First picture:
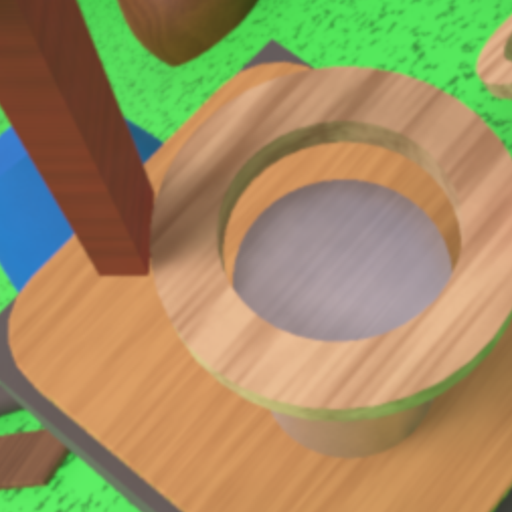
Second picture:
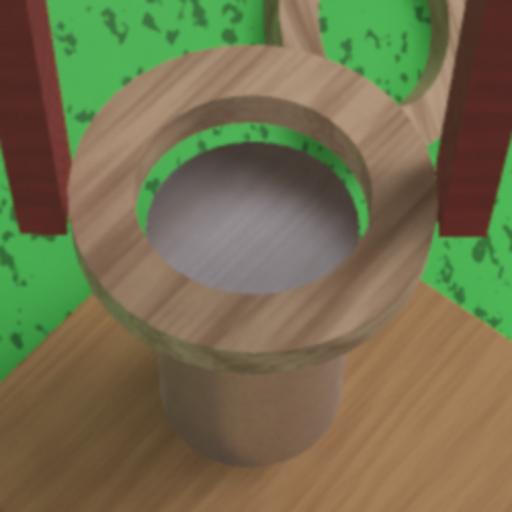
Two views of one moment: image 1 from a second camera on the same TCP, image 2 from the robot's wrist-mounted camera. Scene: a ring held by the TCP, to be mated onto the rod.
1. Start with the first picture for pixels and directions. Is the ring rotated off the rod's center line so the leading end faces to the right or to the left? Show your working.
Leading end at [342, 245]
10 mm back along its center line: [336, 204]
If it were straight, that would be at [339, 206]
The difference has a component of 2.7 px to the left
At about 9.59 px/mm, that's 2.7 / 9.59 = 0.3 mm
Its rear end leans asin(0.3 / 10) = 2° that way, so its leading end points to the right
Final answer: Right

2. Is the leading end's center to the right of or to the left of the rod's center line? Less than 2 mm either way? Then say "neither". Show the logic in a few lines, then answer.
Leading end at [342, 245], rod at [342, 276]
Gap along the axis ≈ 4.3 mm
Pushed straight on, it lands at [343, 260]
Its miss has a component of 2.3 px to the right
Scale that way ≈ 8.66 px/mm
Offset = 2.3 / 8.66 = 0.3 mm
Final answer: neither

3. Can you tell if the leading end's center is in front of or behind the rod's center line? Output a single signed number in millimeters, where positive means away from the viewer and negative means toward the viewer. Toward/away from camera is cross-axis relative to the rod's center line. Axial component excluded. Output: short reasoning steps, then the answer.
The first picture: leading end at [342, 245], rod at [342, 276]
The second picture: leading end at [251, 217], rod at [252, 227]
Let g be the gap along the axis, d the offset away from the first picture's camera, and s the offset to the right in the first picture
s ≈ 0.3 mm
In the first picture it looks 3.5 mm out along the axis: 0.39 g + 0.92 d = 3.5
In the second picture it looks 1.0 mm out along the axis: 0.6 g - 0.79 d - 0.06 s = 1.0
Solving: g = 4.3 mm, d = 2.0 mm
Final answer: 2.0

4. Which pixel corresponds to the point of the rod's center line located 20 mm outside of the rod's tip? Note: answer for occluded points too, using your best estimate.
[336, 198]

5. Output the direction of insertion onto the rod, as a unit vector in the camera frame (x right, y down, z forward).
[0.00, 0.36, 0.93]

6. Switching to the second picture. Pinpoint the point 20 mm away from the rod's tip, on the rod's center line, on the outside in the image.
[254, 108]

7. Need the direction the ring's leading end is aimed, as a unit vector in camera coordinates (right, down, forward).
[-0.01, 0.36, 0.93]

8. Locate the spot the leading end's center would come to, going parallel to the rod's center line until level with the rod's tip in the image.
[251, 241]
